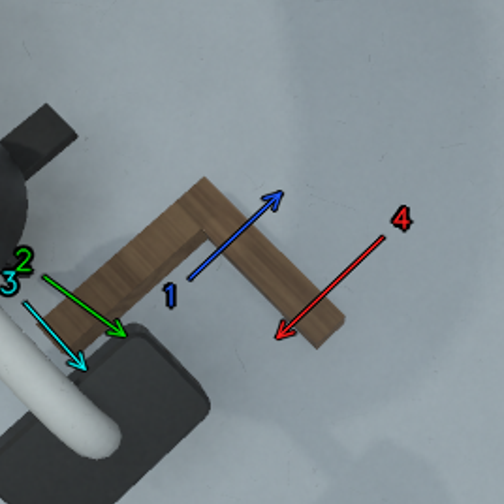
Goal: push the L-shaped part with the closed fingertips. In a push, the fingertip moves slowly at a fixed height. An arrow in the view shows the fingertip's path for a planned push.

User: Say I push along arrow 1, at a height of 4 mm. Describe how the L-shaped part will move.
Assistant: It slides along with almost no turn.
